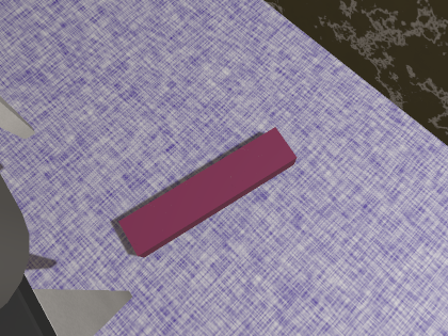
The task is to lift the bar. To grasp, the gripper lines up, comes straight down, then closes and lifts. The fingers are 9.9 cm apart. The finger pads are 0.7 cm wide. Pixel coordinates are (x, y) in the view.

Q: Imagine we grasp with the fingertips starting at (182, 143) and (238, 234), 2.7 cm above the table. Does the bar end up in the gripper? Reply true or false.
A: false
